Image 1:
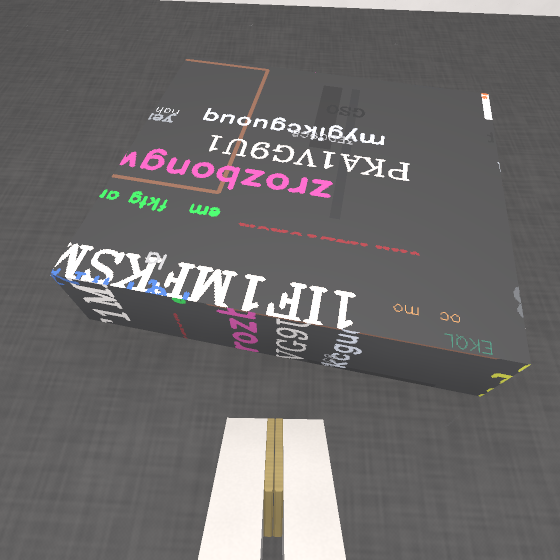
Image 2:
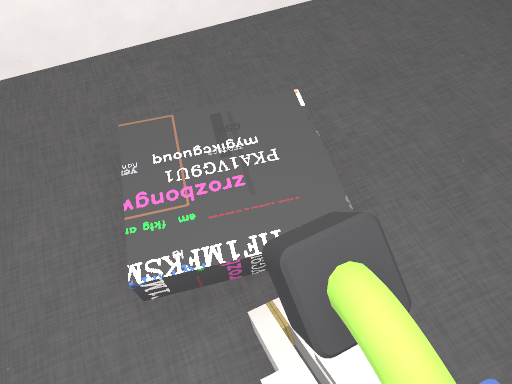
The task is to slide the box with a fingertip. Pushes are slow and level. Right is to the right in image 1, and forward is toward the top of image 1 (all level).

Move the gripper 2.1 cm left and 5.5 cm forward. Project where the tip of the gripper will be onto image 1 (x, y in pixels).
(224, 295)

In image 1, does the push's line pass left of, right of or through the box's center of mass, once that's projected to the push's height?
Left of it

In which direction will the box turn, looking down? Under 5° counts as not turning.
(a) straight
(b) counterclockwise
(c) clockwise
c
